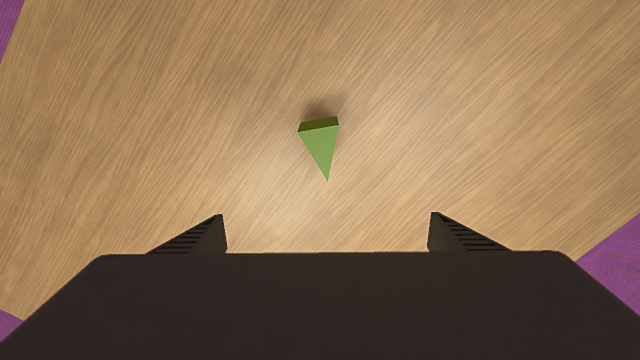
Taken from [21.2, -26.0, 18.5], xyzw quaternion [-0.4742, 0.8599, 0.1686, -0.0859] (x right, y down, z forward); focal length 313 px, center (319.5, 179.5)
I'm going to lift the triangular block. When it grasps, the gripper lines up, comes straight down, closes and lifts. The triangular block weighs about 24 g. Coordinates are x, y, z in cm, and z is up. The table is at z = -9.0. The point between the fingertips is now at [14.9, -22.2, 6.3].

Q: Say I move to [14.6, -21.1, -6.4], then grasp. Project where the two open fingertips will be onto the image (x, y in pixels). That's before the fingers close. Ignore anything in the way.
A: [261, 160] and [370, 159]

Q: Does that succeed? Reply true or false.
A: true

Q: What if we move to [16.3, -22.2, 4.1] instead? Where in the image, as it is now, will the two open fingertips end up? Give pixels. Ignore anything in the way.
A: [221, 188] and [403, 185]

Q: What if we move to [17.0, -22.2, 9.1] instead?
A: [164, 229] and [428, 227]
